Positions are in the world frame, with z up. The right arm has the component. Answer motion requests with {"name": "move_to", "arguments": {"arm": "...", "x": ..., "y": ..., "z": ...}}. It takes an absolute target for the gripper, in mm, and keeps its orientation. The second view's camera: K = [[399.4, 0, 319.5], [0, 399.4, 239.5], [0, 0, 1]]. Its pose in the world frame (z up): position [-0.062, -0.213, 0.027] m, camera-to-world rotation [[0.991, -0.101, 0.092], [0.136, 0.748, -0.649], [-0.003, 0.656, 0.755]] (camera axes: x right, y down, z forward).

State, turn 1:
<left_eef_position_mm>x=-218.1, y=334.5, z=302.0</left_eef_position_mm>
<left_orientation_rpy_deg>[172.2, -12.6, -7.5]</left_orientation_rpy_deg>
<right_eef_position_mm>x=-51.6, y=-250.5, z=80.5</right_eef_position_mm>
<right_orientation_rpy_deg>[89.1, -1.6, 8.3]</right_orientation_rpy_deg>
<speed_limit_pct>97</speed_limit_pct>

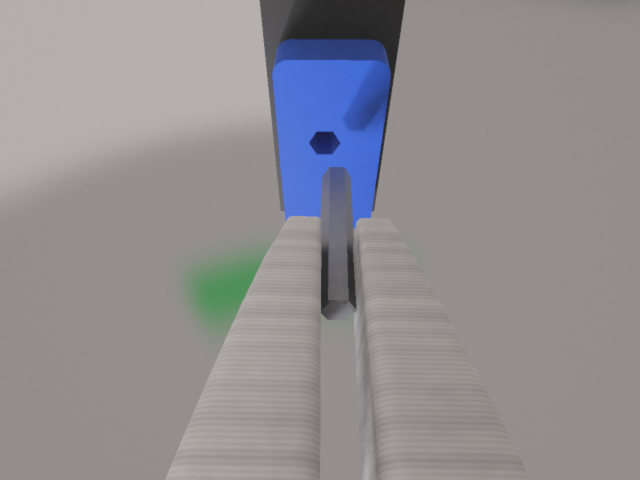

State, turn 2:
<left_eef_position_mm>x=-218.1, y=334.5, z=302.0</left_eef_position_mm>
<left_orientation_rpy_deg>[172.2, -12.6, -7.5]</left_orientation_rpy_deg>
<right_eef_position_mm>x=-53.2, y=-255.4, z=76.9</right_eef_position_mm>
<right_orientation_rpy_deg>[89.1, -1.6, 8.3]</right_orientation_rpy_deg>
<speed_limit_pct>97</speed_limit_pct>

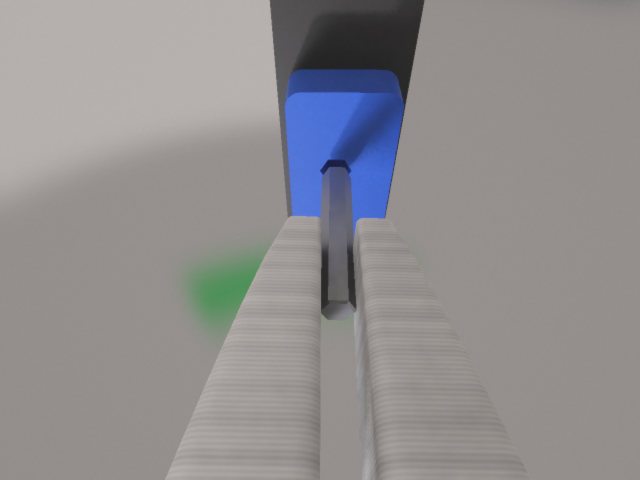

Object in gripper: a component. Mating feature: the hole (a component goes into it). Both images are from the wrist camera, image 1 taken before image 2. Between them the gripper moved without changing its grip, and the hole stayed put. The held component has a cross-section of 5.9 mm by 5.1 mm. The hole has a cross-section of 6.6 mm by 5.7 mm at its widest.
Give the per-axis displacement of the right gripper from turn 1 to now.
x=-1.6, y=-4.9, z=-3.6

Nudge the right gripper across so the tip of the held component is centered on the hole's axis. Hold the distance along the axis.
{"name": "move_to", "arguments": {"arm": "right", "x": -53.3, "y": -255.4, "z": 77.5}}

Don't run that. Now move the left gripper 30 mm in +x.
{"name": "move_to", "arguments": {"arm": "left", "x": -188.1, "y": 334.5, "z": 302.0}}

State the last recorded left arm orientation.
[172.2, -12.6, -7.5]
